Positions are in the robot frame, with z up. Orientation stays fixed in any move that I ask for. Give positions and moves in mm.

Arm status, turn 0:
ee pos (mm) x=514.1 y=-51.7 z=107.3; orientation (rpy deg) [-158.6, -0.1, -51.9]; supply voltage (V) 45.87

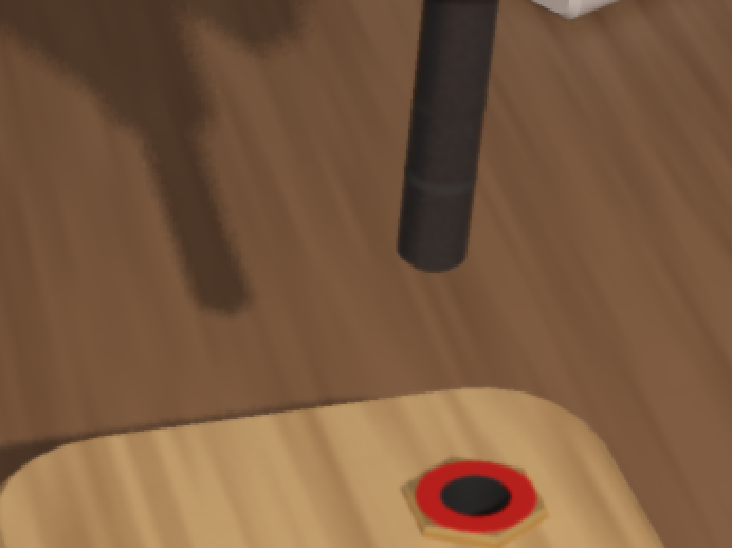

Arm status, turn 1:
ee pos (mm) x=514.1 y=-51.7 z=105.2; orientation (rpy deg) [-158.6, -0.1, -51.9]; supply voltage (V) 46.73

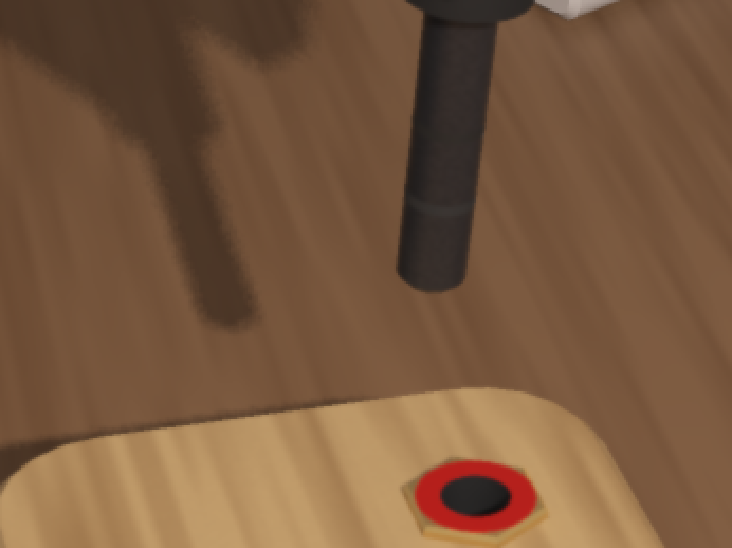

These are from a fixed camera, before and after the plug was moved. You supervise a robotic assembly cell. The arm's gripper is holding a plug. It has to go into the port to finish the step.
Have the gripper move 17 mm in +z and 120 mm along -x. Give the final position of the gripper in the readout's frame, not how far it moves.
x=394.1 y=-51.7 z=122.2
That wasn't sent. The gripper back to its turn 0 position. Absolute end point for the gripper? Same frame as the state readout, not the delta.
x=514.1 y=-51.7 z=107.3
